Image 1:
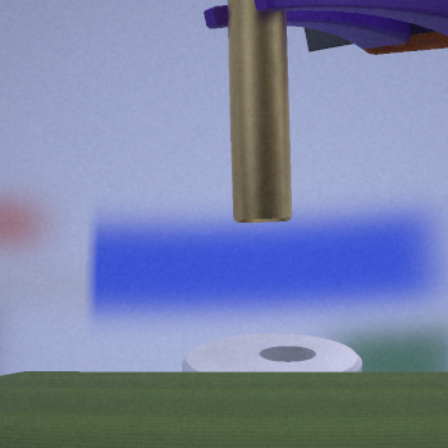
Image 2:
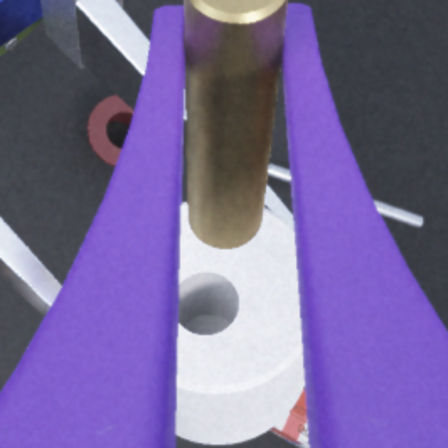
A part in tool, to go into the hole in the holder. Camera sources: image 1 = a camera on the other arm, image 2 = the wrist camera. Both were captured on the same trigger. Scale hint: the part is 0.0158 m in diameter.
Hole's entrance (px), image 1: x=287, y=353
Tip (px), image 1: x=262, y=221
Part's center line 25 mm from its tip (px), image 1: x=260, y=129
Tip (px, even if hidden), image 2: x=225, y=217
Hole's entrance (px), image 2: x=205, y=303
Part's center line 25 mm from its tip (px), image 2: x=228, y=157
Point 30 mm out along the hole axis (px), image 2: x=202, y=251
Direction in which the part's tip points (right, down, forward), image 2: [-0.05, 0.52, 0.85]
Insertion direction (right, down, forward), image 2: [-0.02, 0.52, 0.86]
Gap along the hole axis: 36.8 mm
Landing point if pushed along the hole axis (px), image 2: x=226, y=284
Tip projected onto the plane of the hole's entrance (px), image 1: x=263, y=353
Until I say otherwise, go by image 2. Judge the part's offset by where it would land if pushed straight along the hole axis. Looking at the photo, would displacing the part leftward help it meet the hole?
Yes
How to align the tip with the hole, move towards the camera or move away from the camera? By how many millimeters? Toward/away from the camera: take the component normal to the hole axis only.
4.5 mm towards
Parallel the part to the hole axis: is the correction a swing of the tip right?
Yes
